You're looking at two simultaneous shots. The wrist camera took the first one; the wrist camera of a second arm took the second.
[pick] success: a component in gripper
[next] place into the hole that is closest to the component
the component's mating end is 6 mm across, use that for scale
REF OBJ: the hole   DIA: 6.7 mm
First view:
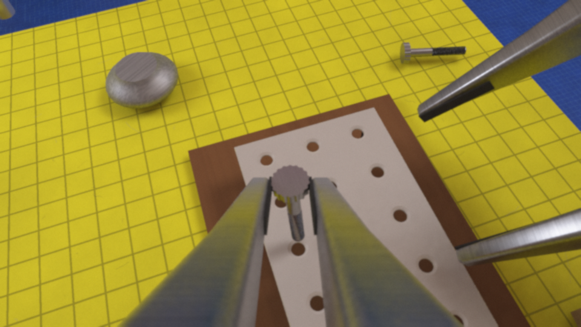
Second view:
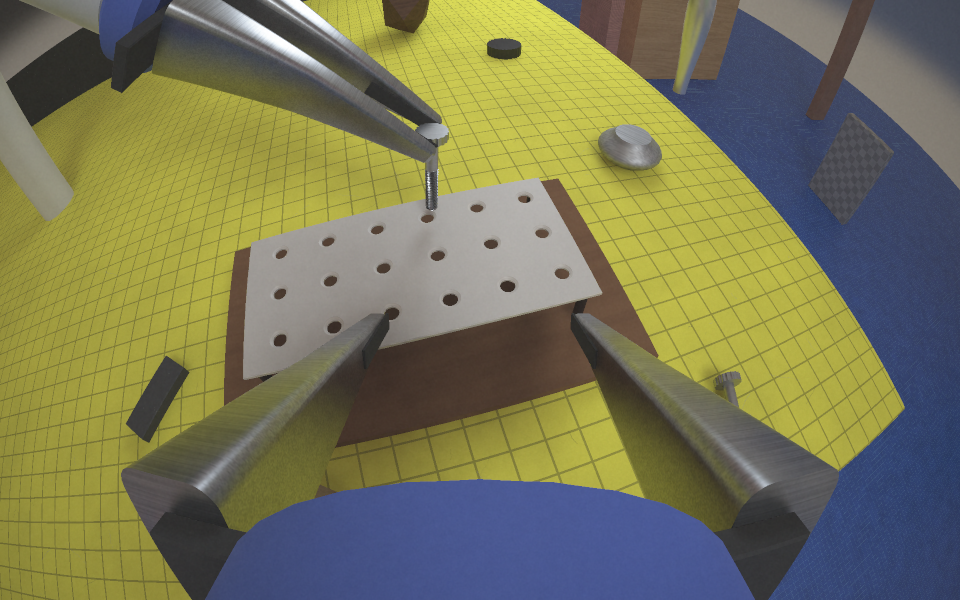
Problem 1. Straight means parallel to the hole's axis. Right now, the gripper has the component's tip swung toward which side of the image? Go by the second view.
Left

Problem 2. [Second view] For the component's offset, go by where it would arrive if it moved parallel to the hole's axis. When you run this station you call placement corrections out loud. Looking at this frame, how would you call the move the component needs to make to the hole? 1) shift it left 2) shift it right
1

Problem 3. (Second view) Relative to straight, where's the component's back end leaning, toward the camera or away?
It's leaning away from the camera.

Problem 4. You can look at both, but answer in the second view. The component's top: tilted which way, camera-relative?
Away from the camera.

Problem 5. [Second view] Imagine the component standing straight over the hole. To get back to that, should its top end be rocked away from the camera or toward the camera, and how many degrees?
Toward the camera, 2 degrees.

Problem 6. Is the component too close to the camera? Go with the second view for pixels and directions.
Yes.
